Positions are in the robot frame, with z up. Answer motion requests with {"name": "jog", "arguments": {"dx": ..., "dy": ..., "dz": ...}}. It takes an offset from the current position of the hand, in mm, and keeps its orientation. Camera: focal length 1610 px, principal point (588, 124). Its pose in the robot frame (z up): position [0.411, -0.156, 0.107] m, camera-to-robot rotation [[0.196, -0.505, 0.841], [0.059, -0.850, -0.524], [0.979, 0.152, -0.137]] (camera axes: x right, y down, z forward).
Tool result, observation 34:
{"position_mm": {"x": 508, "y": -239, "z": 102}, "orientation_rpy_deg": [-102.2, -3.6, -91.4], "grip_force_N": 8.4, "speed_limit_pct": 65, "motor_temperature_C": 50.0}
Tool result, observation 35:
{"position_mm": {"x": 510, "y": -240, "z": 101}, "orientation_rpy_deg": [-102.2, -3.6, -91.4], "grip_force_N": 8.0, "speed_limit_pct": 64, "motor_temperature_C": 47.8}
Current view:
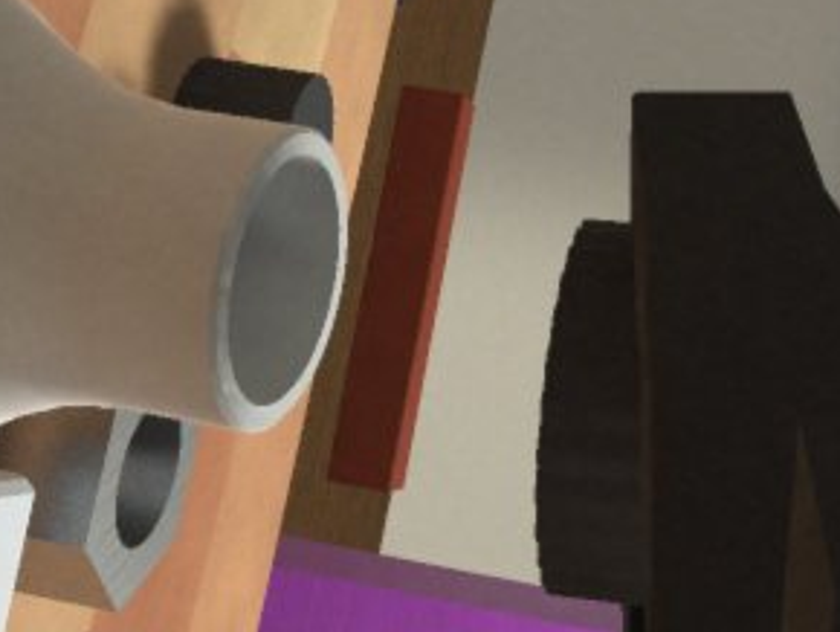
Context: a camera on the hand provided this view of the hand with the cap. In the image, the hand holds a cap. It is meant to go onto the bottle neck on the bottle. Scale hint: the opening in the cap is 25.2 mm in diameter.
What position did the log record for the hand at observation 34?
{"x": 508, "y": -239, "z": 102}

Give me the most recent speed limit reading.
64%

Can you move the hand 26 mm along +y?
{"name": "jog", "arguments": {"dx": 0, "dy": 26, "dz": 0}}

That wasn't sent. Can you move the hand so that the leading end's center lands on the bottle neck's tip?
{"name": "jog", "arguments": {"dx": 0, "dy": 7, "dz": -23}}
